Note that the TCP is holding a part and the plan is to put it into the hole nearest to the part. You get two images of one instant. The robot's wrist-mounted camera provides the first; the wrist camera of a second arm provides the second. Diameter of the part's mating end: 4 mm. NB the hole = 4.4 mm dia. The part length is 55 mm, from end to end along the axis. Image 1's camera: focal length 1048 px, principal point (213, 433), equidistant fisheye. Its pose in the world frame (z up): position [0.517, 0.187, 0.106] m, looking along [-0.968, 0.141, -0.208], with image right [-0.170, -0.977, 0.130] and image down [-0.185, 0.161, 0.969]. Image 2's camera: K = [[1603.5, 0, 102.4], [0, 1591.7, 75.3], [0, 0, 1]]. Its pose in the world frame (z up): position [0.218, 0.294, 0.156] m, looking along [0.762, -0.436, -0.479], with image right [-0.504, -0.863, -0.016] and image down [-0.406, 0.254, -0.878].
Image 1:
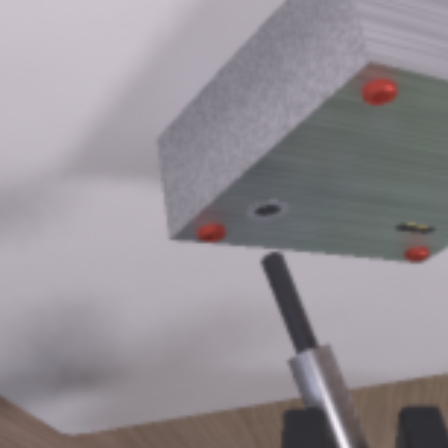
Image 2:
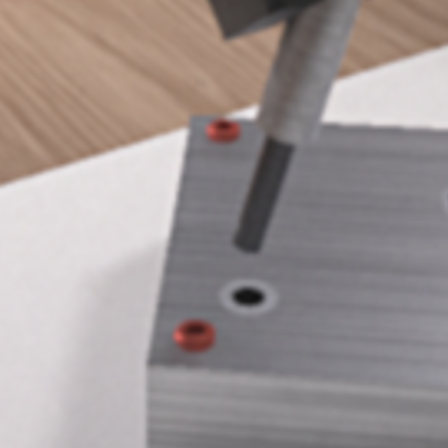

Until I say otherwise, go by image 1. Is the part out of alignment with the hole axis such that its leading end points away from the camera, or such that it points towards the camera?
Towards

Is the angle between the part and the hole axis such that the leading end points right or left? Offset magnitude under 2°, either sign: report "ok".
Left

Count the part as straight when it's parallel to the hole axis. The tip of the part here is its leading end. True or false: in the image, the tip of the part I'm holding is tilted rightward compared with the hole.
False

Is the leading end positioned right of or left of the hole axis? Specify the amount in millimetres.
Left, 0.8 mm

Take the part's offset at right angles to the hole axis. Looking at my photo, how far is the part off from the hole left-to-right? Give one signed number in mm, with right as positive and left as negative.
-0.8 mm
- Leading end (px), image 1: (270, 255)
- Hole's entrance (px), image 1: (267, 210)
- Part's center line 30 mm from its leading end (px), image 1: (335, 421)
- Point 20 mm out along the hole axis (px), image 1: (285, 320)
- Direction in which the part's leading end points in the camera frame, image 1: [-0.34, -0.93, 0.12]
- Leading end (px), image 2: (246, 247)
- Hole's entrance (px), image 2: (248, 297)
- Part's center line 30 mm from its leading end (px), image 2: (313, 40)
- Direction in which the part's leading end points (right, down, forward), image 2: [-0.22, 0.86, 0.47]
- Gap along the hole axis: 8.0 mm
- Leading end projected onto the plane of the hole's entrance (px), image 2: (244, 299)
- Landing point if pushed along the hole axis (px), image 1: (263, 211)

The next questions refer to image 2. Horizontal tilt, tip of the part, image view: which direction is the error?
Left

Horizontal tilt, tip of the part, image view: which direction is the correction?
Right
